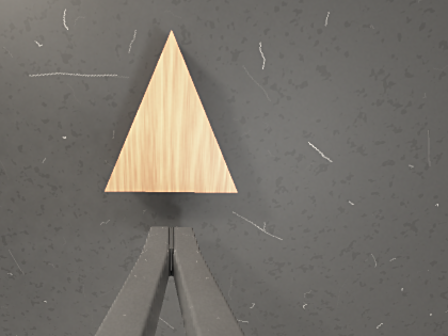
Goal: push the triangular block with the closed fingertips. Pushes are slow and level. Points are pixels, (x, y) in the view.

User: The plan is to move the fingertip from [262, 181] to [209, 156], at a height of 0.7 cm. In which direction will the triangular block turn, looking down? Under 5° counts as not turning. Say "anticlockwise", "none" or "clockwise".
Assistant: clockwise
